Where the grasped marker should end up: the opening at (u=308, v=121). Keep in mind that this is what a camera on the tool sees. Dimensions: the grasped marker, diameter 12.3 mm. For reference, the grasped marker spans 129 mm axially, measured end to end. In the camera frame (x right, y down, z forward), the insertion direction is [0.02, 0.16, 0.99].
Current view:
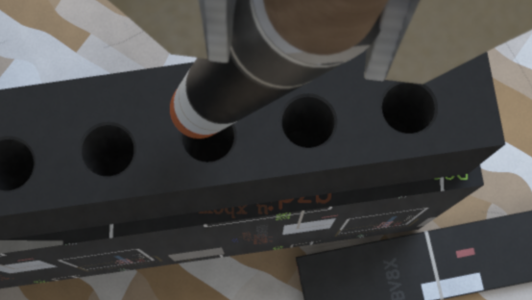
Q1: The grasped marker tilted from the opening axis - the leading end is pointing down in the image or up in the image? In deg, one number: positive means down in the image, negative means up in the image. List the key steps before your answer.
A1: Leading end at (198, 109)
50 mm back along its center line: (233, 77)
If it were straight, that would be at (171, 17)
The difference has a component of 56.3 px down in the image
At about 6.32 px/mm, that's 56.3 / 6.32 = 8.9 mm
Its rear end leans asin(8.9 / 50) = 10° that way, so its leading end points up in the image
Final answer: -10

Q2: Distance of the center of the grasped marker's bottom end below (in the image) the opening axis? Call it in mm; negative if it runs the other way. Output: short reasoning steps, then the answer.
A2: Leading end at (198, 109), opening at (308, 121)
Gap along the axis ≈ 21.2 mm
Pushed straight in, it lands at (205, 134)
Its miss has a component of 12.3 px down in the image
Scale that way ≈ 4.07 px/mm
Offset = 12.3 / 4.07 = 3.0 mm
Final answer: 3.0

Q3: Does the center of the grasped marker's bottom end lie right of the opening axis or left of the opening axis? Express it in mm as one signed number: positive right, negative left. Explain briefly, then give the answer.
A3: Leading end at (198, 109), opening at (308, 121)
Gap along the axis ≈ 21.2 mm
Pushed straight in, it lands at (205, 134)
Its miss has a component of 103.0 px left
Scale that way ≈ 4.18 px/mm
Offset = 103.0 / 4.18 = 24.6 mm
Final answer: -24.6

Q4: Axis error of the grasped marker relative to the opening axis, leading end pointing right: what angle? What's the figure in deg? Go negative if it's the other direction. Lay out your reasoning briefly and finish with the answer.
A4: Leading end at (198, 109)
50 mm back along its center line: (233, 77)
If it were straight, that would be at (171, 17)
The difference has a component of 60.9 px right
At about 6.6 px/mm, that's 60.9 / 6.6 = 9.2 mm
Its rear end leans asin(9.2 / 50) = 11° that way, so its leading end points left
Final answer: -11

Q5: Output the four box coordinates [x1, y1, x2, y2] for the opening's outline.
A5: [281, 96, 334, 147]

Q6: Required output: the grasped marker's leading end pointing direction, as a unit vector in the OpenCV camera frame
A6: [-0.16, -0.02, 0.99]
